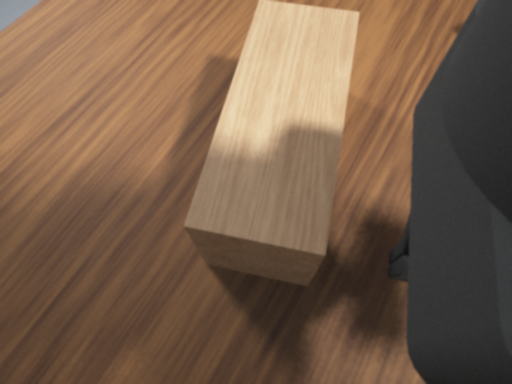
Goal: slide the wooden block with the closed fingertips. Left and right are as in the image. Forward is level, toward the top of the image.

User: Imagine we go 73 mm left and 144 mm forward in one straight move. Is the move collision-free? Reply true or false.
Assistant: false
